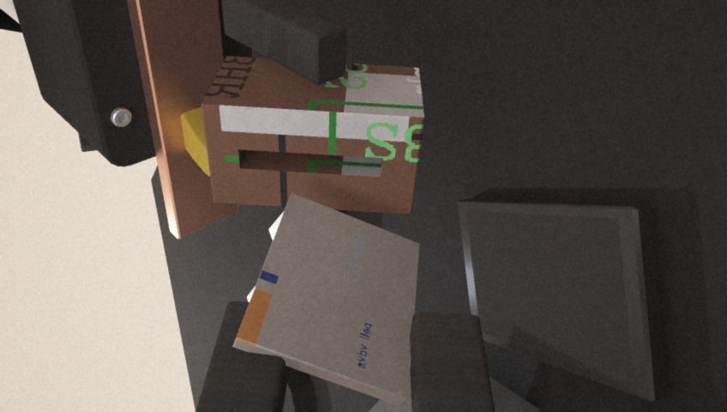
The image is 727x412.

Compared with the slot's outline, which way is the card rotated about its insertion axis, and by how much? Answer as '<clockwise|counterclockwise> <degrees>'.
clockwise 19

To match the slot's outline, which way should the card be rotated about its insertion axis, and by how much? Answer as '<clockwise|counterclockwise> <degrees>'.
counterclockwise 19

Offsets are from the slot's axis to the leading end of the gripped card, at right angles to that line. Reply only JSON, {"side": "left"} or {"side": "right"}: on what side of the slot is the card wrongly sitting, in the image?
{"side": "right"}

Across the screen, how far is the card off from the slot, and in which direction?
9.0 mm to the right

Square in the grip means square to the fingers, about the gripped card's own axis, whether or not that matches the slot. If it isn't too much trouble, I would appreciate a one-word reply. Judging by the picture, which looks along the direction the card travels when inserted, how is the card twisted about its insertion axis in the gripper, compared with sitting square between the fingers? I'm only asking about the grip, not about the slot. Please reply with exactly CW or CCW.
CW

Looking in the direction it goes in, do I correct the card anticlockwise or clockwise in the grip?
anticlockwise

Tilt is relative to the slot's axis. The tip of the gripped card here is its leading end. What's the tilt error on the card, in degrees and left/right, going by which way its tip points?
5° right

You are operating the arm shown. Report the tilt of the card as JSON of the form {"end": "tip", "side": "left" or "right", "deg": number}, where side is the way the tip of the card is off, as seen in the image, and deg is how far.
{"end": "tip", "side": "right", "deg": 5}

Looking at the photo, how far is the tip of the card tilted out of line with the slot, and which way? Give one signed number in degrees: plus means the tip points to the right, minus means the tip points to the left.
5°

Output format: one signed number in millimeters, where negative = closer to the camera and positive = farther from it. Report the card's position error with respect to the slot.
4.4

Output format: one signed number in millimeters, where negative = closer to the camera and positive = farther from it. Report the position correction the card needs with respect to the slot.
-4.4

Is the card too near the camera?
No
